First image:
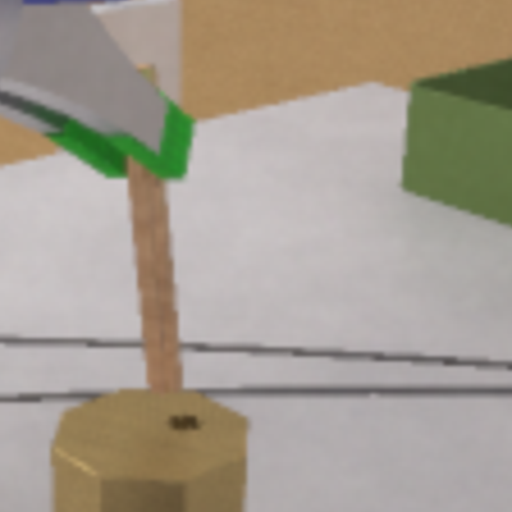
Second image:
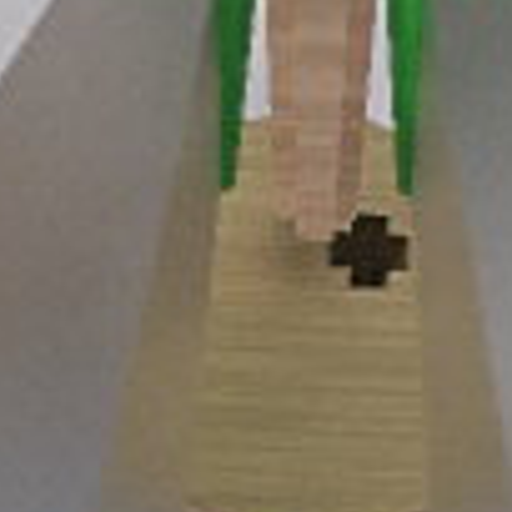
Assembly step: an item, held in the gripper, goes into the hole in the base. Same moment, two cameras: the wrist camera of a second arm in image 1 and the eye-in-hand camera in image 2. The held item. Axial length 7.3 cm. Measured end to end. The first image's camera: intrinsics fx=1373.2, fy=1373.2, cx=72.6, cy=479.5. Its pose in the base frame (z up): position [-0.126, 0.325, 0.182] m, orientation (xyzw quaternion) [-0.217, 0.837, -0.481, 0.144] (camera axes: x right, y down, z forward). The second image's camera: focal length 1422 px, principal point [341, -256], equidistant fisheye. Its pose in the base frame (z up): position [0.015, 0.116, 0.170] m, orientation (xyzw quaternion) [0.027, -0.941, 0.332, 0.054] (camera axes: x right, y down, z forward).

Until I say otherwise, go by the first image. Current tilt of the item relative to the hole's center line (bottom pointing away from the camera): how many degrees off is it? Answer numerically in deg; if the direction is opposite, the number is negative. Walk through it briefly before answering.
If it were straight, the item would be seen about 64° from end-on
It's seen about 67° from end-on
Its upper end leans 67 - 64 = 3° further from the camera, so its bottom points nearer to the camera
Answer: -3

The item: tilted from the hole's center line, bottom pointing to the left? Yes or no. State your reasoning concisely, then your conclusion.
Bottom at [165, 387]
50 mm back along its center line: [146, 174]
If it were straight, that would be at [166, 176]
The difference has a component of 20.2 px to the left
At about 4.68 px/mm, that's 20.2 / 4.68 = 4.3 mm
Its upper end leans asin(4.3 / 50) = 5° that way, so its bottom points to the right
Answer: no

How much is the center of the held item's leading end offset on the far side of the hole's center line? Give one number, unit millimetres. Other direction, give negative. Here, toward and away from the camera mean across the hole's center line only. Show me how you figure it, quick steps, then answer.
The first image: bottom at [165, 387], hole at [184, 422]
The second image: bottom at [315, 202], hole at [369, 251]
Let g be the gap along the axis, d the offset away from the first image's camera, and s the offset to the right in the first image
s ≈ -4.4 mm
In the first image it looks 8.2 mm out along the axis: 0.89 g + 0.46 d = 8.2
In the second image it looks -6.5 mm across the axis (right is positive): -0.75 d + 0.67 s = -6.5
Solving: g = 6.8 mm, d = 4.7 mm
Answer: 4.7

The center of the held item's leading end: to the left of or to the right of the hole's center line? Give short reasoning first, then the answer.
Bottom at [165, 387], hole at [184, 422]
Gap along the axis ≈ 6.7 mm
Pushed straight in, it lands at [165, 413]
Its miss has a component of 19.0 px to the left
Scale that way ≈ 4.32 px/mm
Offset = 19.0 / 4.32 = 4.4 mm
Answer: left

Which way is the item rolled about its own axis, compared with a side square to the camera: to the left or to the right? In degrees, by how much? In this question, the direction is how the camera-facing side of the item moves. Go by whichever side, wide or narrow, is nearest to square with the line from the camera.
Hard to tell from this view: somewhere between 80° left and 15° left. A closer look or another angle would help.
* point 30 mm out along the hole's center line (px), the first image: [185, 301]
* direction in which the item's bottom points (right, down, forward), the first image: [0.11, 0.88, 0.45]
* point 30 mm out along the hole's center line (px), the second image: [421, 133]
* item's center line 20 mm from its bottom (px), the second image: [317, 118]
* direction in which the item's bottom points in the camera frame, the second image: [-0.02, 0.63, 0.78]
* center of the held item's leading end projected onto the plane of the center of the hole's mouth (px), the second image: [308, 225]
